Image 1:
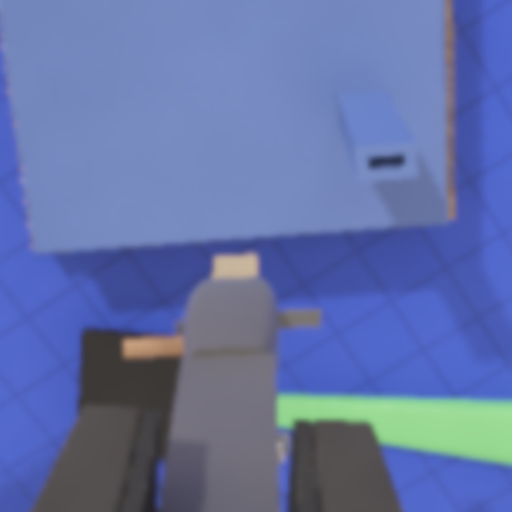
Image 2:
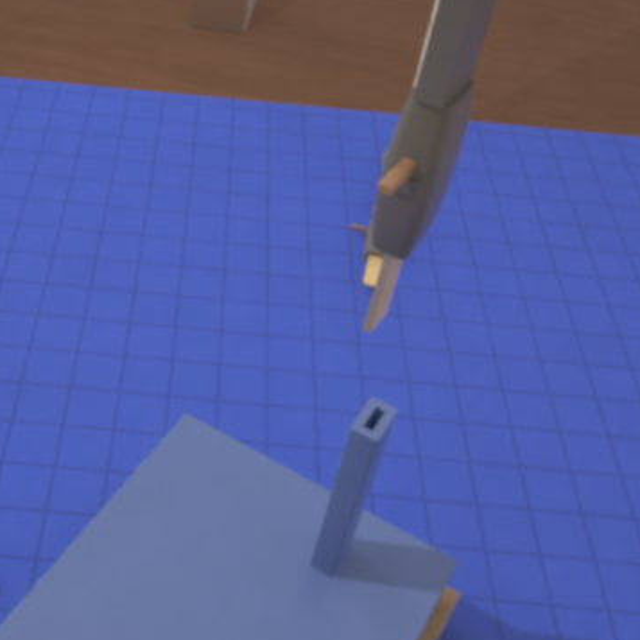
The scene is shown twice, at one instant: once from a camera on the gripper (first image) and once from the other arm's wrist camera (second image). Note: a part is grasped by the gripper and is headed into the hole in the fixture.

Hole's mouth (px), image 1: (386, 162)
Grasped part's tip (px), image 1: (236, 260)
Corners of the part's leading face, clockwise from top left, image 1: (215, 256), (256, 254), (257, 263), (215, 265)
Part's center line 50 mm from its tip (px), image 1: (225, 444)
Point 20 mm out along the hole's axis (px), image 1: (400, 195)
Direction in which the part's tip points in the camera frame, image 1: [0.04, -0.39, 0.92]
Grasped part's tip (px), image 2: (374, 321)
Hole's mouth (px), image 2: (374, 418)
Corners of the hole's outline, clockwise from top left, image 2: (376, 406), (385, 411), (372, 431), (363, 426)
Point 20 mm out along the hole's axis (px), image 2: (400, 339)
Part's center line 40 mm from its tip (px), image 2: (457, 40)
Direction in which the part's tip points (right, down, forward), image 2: [-0.07, 0.70, 0.71]
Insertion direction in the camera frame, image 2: [-0.07, 0.70, 0.71]
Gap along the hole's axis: 4.15 cm
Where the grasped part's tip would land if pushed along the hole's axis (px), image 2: (321, 503)
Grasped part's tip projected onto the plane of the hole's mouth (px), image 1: (241, 177)

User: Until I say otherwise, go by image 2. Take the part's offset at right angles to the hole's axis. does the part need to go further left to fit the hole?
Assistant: no

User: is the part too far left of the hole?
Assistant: yes

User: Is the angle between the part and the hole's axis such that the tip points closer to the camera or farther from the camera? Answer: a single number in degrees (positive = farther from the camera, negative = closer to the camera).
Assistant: 0

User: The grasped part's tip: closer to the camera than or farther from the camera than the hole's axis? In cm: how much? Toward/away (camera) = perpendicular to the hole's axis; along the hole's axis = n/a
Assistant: Closer, 2.11 cm

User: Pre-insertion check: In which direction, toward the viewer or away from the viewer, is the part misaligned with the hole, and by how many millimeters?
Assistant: Toward the viewer, 21.1 mm

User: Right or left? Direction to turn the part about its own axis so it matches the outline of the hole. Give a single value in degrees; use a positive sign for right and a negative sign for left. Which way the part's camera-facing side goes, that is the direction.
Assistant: 1

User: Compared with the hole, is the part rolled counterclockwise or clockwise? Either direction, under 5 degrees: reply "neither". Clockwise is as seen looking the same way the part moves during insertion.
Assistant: neither

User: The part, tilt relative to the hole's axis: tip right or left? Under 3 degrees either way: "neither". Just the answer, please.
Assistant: neither
